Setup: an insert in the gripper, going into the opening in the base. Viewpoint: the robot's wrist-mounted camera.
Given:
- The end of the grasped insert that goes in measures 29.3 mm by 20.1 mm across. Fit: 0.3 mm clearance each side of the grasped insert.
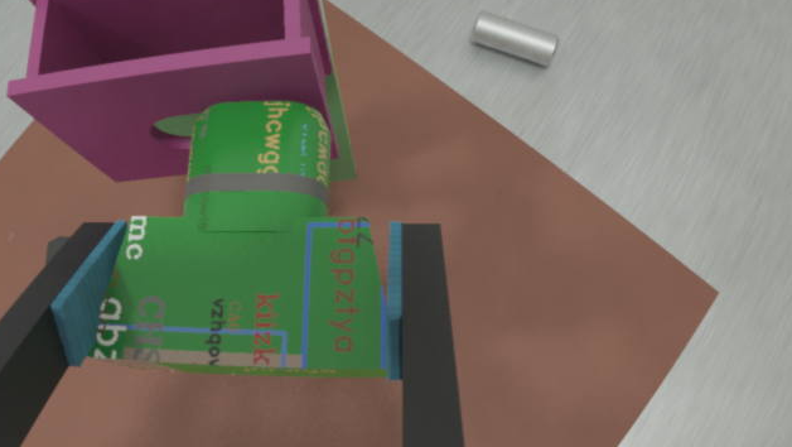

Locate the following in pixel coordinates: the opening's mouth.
(215, 130)
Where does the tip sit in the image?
(263, 120)
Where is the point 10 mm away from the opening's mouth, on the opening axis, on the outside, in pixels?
(215, 172)
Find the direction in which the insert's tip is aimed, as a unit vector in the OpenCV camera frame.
[-0.01, -0.94, 0.35]
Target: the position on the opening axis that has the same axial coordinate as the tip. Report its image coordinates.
(215, 137)
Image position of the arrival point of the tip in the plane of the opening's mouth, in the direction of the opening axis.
(262, 113)
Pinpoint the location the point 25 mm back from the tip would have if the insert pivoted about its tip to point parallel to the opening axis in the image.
(268, 235)
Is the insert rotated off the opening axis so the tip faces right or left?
Right
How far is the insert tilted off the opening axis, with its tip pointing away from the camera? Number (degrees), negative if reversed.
2.4
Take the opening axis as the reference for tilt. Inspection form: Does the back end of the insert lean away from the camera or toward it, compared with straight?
The back end leans 2.4° toward the camera.
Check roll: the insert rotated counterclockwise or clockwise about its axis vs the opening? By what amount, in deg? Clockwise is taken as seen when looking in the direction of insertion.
0.0 deg
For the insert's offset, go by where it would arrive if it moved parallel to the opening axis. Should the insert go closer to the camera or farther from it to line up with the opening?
Farther
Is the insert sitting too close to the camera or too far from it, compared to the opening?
Too close
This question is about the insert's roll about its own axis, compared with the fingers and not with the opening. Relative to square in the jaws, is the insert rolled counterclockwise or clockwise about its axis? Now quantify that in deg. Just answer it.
0.0 deg
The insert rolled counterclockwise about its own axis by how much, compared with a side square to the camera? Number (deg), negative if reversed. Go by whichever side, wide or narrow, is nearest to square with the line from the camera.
13.2
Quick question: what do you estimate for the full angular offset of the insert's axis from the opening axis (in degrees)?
6.8
